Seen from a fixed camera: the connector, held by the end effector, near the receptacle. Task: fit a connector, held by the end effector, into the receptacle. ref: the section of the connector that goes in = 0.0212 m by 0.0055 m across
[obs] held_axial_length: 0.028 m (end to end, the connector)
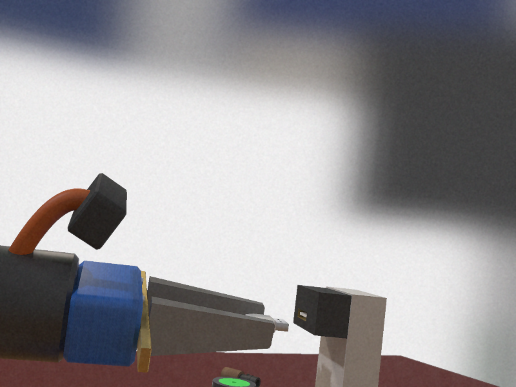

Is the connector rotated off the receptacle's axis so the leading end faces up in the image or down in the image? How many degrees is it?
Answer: 0 deg

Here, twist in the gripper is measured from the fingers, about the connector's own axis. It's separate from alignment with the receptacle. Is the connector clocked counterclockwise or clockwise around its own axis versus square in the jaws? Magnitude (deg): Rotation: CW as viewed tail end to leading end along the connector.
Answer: 14 deg counterclockwise
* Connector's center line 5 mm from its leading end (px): [278, 324]
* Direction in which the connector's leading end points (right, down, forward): [0.98, 0.13, 0.14]
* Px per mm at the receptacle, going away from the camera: 0.4
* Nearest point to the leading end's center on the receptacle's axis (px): [286, 313]
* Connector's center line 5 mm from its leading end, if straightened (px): [278, 324]
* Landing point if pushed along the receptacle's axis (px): [300, 326]
